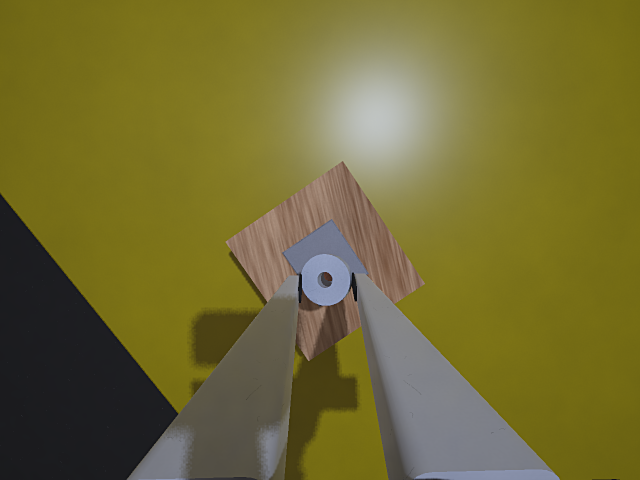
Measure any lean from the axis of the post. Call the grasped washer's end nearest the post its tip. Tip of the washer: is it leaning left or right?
Right.
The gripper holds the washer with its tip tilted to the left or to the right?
The tip is tilted to the right.
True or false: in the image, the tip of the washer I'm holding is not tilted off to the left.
True
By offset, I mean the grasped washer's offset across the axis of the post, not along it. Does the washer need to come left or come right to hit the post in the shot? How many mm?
Right, 1.1 mm
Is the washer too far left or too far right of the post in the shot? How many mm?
Left, 1.1 mm
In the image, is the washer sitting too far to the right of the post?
No
